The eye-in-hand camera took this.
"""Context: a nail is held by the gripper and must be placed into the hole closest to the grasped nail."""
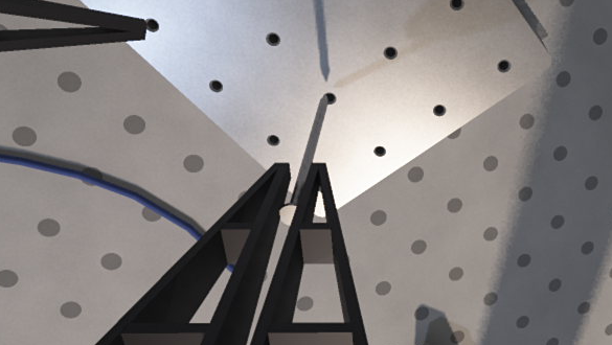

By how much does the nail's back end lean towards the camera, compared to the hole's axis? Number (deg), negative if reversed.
-1
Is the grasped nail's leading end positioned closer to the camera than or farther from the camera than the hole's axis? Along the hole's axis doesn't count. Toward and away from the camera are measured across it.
closer
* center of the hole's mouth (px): [329, 98]
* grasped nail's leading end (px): [325, 95]
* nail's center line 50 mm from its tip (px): [300, 187]
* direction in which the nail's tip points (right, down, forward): [-0.02, -0.52, 0.85]
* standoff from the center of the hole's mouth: 3.6 mm
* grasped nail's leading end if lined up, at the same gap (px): [328, 103]
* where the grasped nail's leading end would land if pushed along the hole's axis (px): [327, 90]
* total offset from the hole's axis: 2.9 mm
